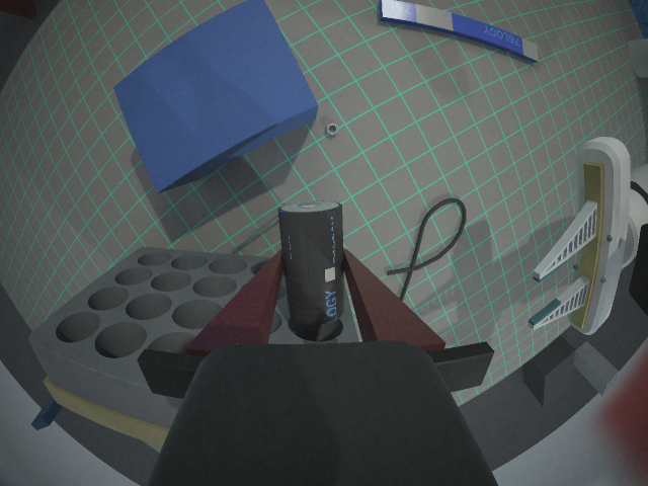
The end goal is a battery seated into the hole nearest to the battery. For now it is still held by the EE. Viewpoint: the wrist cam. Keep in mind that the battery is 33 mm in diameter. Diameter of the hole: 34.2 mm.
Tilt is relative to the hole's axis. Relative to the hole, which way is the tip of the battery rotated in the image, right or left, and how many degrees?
Right, 8.0 degrees
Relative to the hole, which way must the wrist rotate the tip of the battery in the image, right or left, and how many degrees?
Left, 8.0 degrees
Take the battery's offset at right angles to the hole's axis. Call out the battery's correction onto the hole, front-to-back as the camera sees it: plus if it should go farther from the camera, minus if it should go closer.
+1.8 mm
